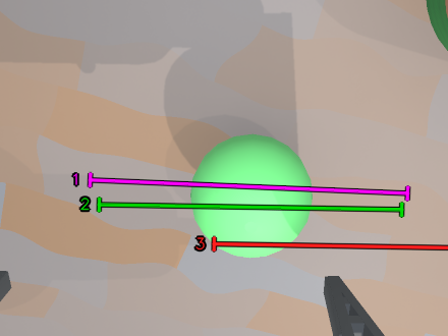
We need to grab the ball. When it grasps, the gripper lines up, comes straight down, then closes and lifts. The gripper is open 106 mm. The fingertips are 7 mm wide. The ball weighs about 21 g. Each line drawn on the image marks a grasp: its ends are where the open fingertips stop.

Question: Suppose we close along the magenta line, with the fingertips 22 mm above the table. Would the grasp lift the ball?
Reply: Yes
